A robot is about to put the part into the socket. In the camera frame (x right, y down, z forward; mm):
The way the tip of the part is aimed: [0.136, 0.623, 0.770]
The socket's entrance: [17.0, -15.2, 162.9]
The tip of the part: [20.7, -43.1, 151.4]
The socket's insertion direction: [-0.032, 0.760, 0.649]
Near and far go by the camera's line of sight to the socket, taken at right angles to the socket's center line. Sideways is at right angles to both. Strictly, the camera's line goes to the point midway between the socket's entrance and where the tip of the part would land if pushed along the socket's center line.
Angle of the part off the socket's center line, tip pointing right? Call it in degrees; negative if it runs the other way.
8

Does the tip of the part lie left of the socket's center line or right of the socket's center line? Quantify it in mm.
Right, 1.4 mm

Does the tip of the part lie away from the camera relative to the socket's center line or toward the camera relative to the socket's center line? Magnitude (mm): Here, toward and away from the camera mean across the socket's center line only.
Away, 9.7 mm

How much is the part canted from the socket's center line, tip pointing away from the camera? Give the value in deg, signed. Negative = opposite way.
12
